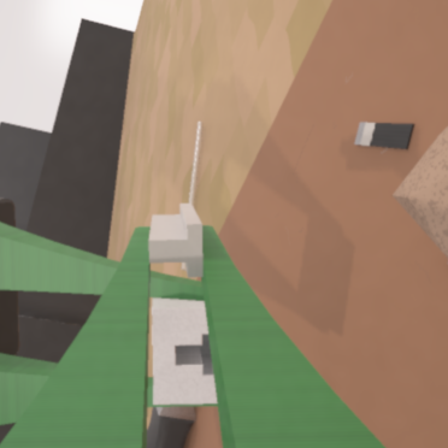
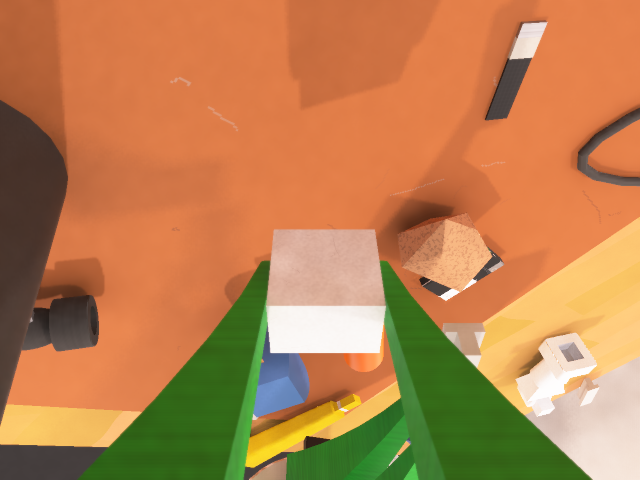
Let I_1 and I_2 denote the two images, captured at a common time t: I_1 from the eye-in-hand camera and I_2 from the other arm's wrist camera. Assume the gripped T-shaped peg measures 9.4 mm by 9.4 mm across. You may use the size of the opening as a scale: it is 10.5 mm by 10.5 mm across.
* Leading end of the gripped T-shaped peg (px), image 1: (171, 223)
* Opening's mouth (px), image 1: (196, 355)
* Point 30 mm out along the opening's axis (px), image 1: (205, 408)
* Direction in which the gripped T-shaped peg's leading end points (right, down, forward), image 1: [0.00, -0.06, 1.00]
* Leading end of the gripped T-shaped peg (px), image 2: (467, 338)
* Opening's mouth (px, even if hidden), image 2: (325, 315)
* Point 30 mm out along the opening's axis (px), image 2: (324, 384)
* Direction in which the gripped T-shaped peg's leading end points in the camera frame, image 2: [0.00, -0.76, -0.65]
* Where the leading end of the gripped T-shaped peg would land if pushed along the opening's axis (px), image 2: (469, 334)
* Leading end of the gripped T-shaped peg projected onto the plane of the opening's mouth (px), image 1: (171, 222)
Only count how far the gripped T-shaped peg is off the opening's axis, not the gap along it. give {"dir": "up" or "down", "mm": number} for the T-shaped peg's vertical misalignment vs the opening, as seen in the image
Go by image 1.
{"dir": "up", "mm": 33.4}
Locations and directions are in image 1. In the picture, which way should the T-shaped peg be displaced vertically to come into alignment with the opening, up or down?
Down
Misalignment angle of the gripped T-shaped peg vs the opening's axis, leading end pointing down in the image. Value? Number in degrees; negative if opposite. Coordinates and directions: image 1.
0.0
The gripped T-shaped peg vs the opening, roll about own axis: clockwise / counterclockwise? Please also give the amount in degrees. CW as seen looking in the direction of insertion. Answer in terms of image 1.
0.0 deg
